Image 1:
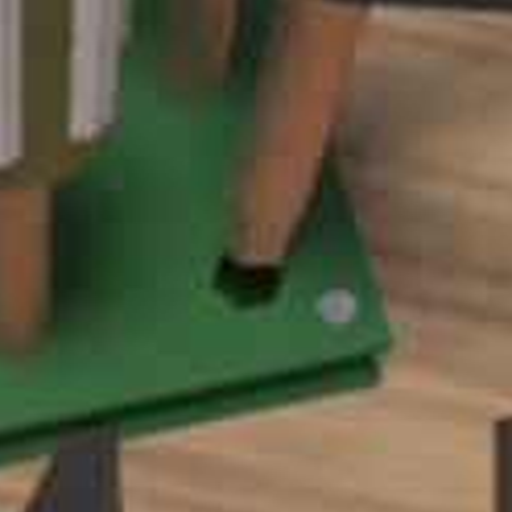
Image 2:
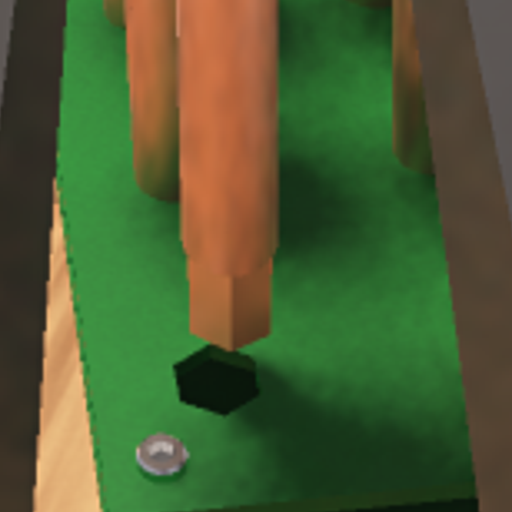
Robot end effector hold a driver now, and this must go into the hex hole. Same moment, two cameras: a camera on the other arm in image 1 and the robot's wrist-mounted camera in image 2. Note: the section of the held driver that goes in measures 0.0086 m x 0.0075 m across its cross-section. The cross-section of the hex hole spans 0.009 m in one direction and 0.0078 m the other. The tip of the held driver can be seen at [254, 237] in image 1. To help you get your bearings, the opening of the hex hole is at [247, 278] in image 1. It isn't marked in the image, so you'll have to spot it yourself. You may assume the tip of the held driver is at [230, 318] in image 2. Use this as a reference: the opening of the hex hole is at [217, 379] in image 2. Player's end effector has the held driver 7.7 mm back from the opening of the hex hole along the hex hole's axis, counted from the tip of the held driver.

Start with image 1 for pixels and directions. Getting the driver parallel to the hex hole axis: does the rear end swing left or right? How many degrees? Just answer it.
left, 3 degrees

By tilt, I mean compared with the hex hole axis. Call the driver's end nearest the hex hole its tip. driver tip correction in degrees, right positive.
3

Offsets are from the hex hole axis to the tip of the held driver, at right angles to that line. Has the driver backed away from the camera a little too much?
Yes

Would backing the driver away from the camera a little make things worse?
Yes

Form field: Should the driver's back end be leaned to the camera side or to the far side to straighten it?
The back end should be leaned 2° to the camera side.
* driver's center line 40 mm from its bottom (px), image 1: [311, 49]
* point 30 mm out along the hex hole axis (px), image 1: [271, 154]
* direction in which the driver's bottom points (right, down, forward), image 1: [-0.06, 0.40, 0.92]
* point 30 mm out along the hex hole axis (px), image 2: [206, 123]
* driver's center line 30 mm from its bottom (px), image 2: [227, 69]
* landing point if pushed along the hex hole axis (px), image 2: [232, 381]
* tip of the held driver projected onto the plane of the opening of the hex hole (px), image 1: [248, 267]
